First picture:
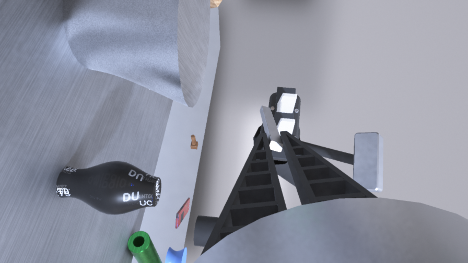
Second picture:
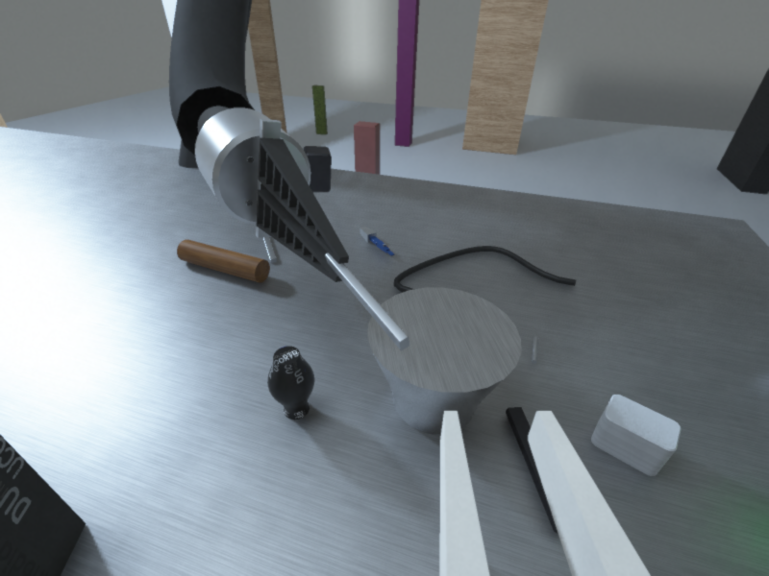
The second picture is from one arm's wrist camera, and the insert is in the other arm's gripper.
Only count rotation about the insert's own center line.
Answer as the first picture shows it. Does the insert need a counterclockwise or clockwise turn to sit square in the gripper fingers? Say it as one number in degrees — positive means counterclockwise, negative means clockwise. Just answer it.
23

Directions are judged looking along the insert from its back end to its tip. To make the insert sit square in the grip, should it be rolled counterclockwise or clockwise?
Counterclockwise

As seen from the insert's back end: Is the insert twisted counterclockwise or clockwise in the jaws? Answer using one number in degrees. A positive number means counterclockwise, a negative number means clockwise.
-23

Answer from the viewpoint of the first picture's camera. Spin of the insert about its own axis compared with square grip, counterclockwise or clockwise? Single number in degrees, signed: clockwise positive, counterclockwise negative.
23
